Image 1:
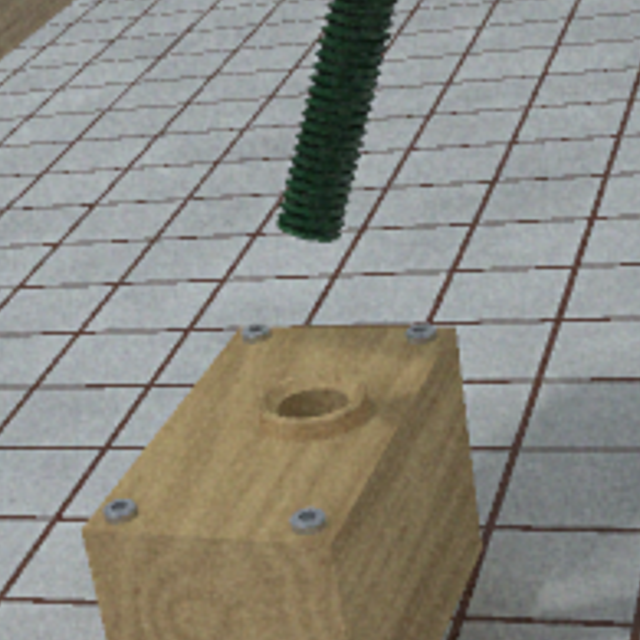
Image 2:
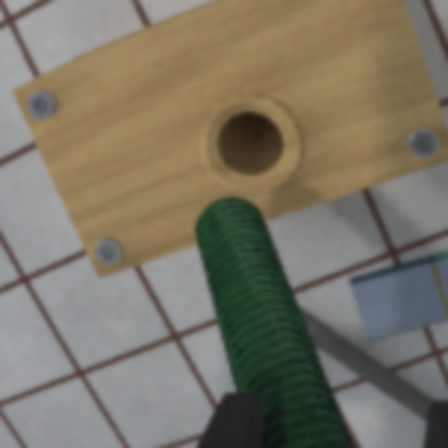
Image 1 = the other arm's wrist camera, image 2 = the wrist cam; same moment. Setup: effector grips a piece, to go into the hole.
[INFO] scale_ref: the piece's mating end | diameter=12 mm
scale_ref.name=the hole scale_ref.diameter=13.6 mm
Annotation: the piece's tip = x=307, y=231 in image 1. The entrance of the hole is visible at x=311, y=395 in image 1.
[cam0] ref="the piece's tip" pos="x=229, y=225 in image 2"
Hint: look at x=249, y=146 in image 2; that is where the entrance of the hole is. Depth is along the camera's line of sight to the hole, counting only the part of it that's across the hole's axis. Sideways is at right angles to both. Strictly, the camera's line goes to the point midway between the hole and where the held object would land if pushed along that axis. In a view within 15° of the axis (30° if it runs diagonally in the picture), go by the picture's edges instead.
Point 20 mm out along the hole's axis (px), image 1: x=295, y=298
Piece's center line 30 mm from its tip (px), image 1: x=347, y=65
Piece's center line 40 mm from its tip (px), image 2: x=283, y=390
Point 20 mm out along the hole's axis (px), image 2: x=235, y=174
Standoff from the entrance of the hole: 33.4 mm
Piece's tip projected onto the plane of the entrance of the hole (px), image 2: x=253, y=169
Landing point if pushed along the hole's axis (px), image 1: x=333, y=398
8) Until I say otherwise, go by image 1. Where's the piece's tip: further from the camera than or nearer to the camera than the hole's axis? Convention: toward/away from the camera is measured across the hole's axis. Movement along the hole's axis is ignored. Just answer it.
Nearer
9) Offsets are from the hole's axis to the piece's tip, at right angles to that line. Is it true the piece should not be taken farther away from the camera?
No
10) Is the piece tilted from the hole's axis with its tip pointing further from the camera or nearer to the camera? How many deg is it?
Nearer, 4 degrees
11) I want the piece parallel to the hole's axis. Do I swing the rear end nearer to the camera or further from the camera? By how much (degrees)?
Nearer, 4 degrees
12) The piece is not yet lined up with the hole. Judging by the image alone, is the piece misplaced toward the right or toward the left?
Toward the right
